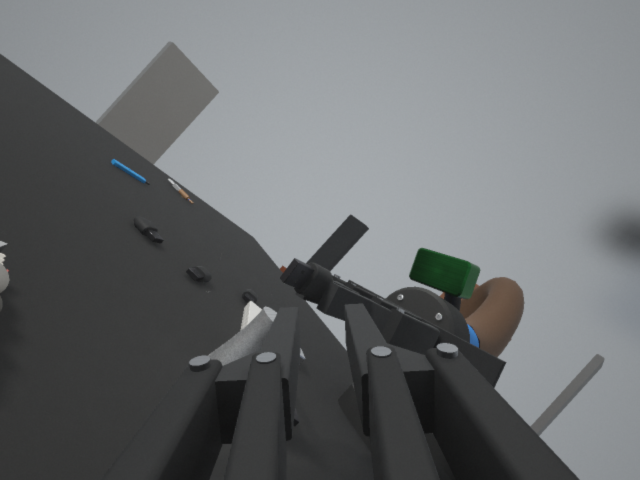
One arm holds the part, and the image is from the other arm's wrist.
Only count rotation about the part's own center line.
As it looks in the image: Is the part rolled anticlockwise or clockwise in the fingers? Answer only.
clockwise
